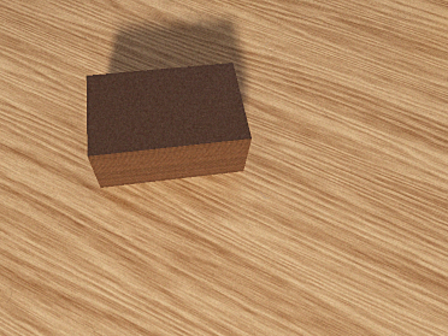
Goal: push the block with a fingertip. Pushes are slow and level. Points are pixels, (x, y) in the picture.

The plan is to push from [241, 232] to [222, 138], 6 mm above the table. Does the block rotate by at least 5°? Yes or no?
Yes
